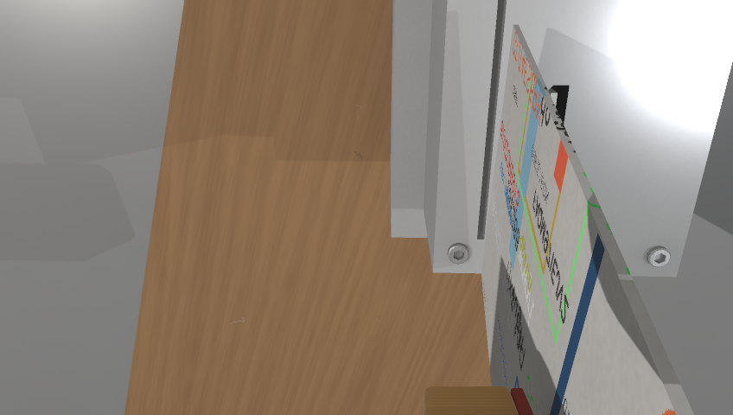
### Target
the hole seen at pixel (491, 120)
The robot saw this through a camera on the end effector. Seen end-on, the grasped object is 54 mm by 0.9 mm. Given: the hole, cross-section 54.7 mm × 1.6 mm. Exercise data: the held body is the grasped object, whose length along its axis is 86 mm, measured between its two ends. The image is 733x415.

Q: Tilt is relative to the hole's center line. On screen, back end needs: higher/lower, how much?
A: Higher, 9°
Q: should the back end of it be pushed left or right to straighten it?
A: right
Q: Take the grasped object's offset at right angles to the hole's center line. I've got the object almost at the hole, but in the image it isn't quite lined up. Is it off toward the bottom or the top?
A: bottom
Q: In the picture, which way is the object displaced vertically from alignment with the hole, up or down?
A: Down
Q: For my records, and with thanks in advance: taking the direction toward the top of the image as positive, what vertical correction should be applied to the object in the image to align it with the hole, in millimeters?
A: +7 mm
